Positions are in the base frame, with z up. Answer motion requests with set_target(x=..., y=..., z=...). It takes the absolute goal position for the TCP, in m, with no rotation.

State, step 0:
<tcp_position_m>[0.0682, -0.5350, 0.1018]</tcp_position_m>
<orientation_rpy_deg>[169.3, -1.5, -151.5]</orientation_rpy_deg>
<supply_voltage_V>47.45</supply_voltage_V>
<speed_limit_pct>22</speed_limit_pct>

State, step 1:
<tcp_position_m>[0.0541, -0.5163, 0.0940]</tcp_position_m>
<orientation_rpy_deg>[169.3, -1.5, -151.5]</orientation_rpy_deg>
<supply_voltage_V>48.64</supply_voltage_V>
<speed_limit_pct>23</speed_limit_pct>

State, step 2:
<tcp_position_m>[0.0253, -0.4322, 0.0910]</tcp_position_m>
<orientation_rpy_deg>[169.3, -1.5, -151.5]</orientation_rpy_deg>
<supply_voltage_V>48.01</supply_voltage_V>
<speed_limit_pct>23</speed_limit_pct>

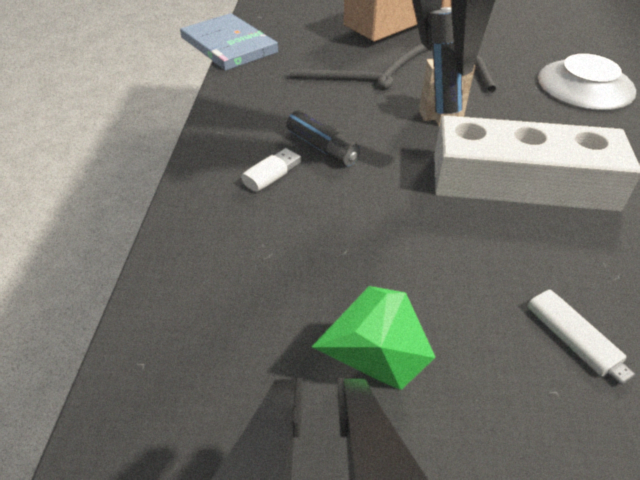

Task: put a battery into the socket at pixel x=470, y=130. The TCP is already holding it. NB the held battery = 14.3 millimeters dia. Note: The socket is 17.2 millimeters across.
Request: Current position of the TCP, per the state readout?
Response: [0.0253, -0.4322, 0.0910]
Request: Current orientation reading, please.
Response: [169.3, -1.5, -151.5]
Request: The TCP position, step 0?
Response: [0.0682, -0.5350, 0.1018]
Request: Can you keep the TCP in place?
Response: set_target(x=0.0253, y=-0.4322, z=0.0910)
